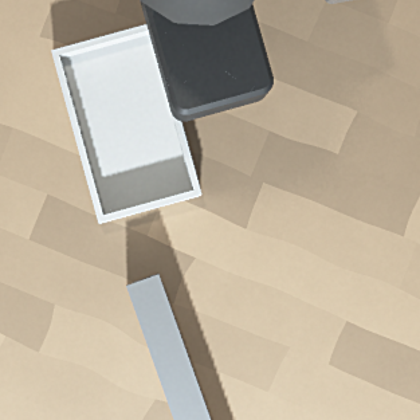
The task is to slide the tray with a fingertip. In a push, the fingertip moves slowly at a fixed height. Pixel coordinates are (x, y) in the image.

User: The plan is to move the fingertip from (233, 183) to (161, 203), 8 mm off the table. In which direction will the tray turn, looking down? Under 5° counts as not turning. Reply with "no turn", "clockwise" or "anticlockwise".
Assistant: clockwise
